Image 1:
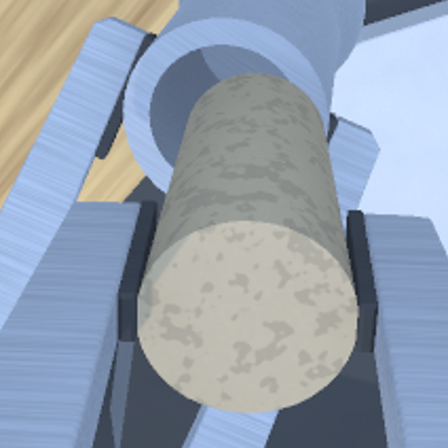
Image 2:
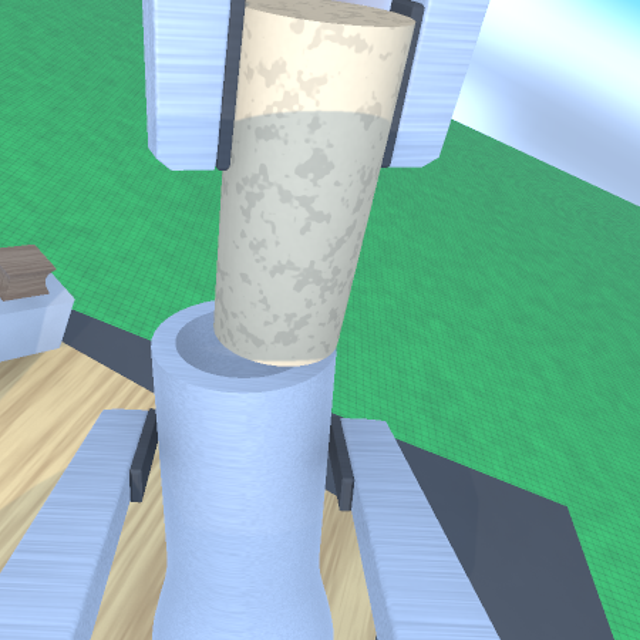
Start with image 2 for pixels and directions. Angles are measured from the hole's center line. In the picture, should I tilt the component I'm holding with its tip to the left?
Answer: No

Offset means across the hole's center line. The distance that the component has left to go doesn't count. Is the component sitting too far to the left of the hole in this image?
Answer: No
